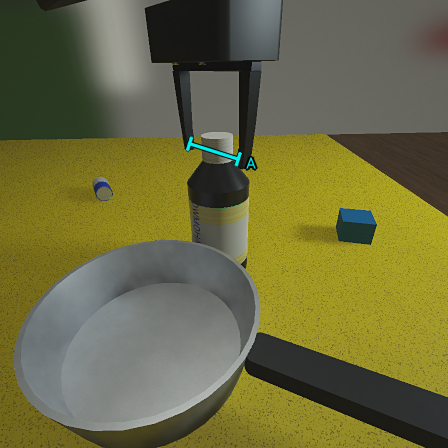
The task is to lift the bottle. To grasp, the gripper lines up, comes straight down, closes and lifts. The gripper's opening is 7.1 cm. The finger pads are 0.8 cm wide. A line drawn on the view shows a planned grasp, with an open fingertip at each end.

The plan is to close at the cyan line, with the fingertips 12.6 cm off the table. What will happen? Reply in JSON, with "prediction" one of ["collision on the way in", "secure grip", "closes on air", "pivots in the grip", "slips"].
{"prediction": "secure grip"}
